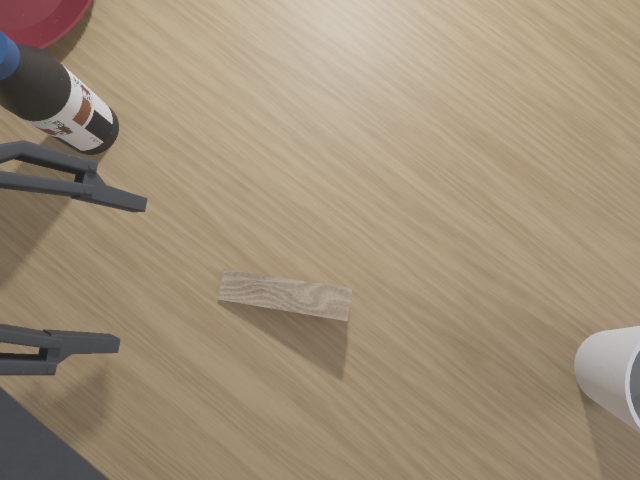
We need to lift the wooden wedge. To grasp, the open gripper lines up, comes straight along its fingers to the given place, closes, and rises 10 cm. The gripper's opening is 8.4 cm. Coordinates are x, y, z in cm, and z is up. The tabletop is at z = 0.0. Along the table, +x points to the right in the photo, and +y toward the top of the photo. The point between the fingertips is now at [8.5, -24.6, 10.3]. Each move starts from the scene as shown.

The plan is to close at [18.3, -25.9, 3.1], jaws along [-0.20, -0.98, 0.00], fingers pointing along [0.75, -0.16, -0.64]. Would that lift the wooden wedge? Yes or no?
No

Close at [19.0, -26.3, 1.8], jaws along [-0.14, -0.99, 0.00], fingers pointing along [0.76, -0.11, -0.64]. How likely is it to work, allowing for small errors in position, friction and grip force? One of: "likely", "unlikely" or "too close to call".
likely

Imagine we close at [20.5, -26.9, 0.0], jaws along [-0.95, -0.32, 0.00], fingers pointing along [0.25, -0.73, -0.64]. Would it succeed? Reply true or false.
false

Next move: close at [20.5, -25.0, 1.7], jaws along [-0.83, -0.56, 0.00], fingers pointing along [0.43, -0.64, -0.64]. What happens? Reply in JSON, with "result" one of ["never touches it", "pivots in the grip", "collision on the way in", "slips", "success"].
{"result": "collision on the way in"}

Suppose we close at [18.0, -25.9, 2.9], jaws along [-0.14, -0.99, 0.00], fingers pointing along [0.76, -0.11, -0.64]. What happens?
The fingers miss it, and close on air.

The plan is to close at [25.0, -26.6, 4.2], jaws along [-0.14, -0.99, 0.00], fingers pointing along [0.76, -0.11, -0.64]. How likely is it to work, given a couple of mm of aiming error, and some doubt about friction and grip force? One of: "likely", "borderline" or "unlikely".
borderline

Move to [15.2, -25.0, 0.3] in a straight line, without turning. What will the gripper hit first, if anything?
The table

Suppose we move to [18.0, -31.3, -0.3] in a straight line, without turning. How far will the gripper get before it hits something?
About 12.2 cm
